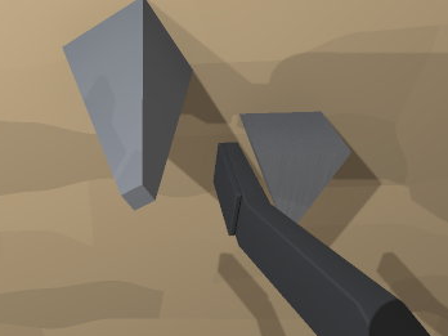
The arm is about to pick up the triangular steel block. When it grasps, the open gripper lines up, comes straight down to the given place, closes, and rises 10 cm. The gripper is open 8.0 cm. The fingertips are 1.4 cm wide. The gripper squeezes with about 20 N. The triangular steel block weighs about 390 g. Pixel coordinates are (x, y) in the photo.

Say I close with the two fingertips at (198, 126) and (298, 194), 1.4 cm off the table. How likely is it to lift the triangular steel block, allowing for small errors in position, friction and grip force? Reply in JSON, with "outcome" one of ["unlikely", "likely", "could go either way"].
{"outcome": "could go either way"}
